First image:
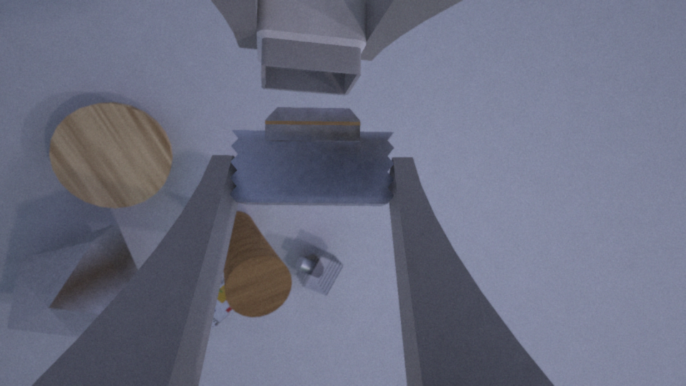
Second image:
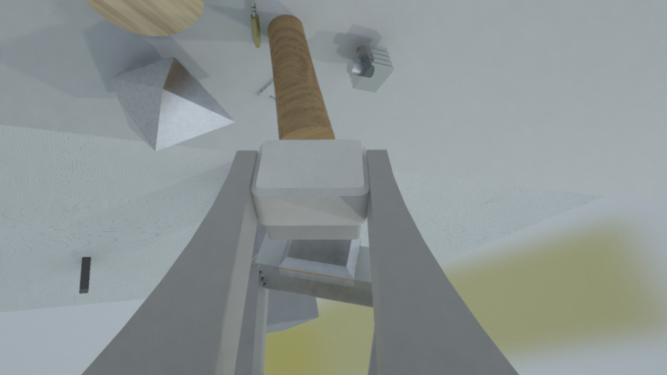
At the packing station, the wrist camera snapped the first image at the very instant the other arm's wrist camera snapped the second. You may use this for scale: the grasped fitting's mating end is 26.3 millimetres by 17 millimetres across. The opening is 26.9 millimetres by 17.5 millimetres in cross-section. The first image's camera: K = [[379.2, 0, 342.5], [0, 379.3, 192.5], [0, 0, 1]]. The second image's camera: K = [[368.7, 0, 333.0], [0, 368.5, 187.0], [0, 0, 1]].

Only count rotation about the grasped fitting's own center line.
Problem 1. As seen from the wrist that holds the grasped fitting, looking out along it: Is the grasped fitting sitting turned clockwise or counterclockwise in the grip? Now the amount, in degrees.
0 degrees
